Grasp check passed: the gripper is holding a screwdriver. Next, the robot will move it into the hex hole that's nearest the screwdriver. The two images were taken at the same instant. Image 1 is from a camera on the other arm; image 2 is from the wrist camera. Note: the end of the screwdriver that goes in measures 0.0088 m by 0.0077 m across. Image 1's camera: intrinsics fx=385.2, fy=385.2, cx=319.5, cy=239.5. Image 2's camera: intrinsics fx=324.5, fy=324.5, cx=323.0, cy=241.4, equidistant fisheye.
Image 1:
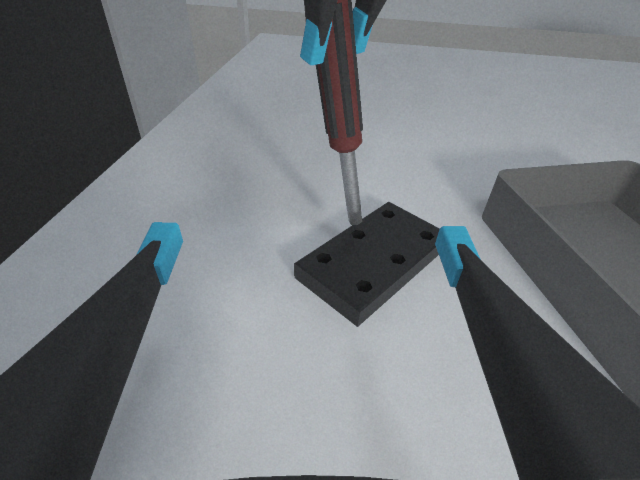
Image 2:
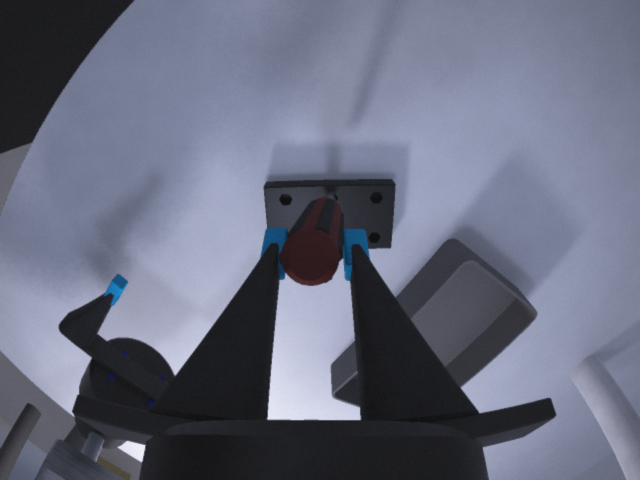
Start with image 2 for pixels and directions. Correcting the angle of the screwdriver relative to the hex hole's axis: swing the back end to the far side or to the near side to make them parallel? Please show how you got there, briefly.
If it were straight, the screwdriver would be seen about 19° from end-on
It's seen about 9° from end-on
Its back end leans 19 - 9 = 10° to the near side, so its tip points to the far side
=> Far side
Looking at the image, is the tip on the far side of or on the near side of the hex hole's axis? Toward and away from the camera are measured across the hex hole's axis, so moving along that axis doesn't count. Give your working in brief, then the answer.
Image 2: tip at [329, 199], hex hole at [331, 198]
Image 1: tip at [355, 221], hex hole at [358, 234]
Let g be the gap along the axis, d the offset away from image 2's camera, and s the offset to the right in image 2
s ≈ -1.1 mm
In image 2 it looks 0.7 mm out along the axis: 0.32 g + 0.95 d + 0.01 s = 0.7
In image 1 it looks 7.6 mm out along the axis: 0.77 g - 0.32 d + 0.56 s = 7.6
Solving: g = 9.6 mm, d = -2.5 mm
=> Near side
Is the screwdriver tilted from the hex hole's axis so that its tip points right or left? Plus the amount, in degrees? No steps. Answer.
Right, 4°
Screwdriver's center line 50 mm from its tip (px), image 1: [346, 148]
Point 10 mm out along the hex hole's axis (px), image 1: [359, 222]
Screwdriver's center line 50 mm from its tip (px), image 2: [324, 213]
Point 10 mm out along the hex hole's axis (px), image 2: [331, 203]
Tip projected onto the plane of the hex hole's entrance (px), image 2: [329, 195]
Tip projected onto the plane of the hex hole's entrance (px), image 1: [354, 233]
